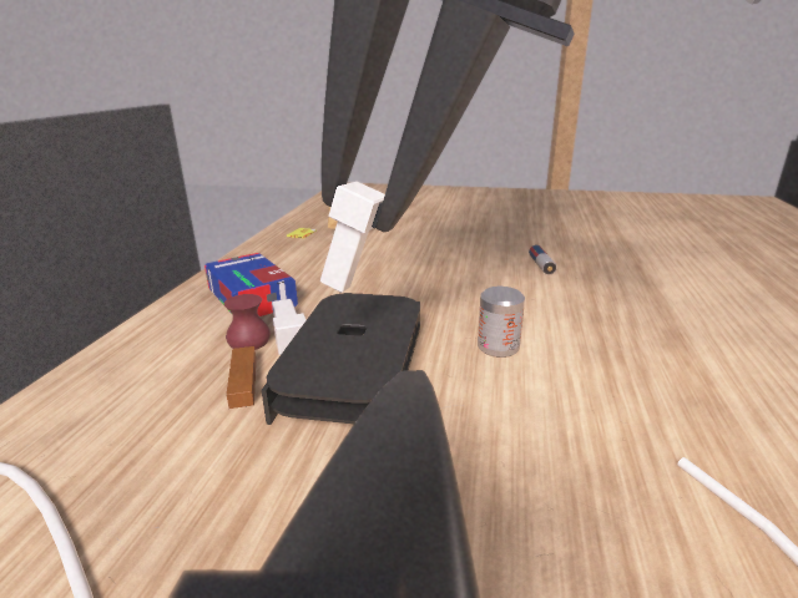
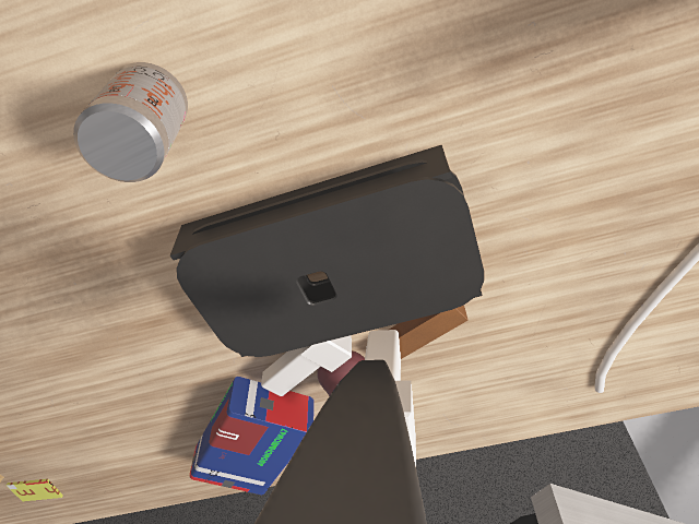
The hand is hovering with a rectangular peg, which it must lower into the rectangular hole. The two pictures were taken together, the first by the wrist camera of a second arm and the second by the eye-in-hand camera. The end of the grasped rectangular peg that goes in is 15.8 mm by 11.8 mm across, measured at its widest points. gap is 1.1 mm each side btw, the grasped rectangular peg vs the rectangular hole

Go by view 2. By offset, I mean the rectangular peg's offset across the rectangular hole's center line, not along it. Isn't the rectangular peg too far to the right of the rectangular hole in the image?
Yes
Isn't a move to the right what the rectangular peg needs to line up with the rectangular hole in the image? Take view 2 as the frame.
No
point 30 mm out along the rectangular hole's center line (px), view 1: [349, 289]
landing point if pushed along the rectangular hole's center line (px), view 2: [377, 272]
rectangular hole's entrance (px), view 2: [316, 288]
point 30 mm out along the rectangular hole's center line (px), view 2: [314, 335]
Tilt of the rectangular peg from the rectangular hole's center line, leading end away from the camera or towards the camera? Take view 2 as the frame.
away
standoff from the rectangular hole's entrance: 45.8 mm
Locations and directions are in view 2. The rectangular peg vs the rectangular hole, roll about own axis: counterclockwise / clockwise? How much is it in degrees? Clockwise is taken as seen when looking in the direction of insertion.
12° clockwise
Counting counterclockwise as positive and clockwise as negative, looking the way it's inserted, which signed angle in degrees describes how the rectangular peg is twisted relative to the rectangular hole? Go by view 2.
-12°
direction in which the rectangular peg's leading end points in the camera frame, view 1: [-0.32, 0.84, 0.44]
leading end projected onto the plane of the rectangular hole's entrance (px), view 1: [339, 352]
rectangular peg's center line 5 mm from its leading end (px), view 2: [384, 353]
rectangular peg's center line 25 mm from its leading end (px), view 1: [346, 247]
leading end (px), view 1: [334, 285]
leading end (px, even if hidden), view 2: [384, 346]
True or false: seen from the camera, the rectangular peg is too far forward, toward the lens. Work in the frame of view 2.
True
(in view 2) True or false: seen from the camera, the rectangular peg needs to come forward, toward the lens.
False
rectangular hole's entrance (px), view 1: [352, 329]
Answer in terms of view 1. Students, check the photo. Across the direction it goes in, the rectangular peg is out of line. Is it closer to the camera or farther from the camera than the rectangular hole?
Closer
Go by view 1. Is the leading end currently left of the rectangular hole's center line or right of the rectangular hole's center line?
left
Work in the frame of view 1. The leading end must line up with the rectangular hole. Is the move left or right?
right
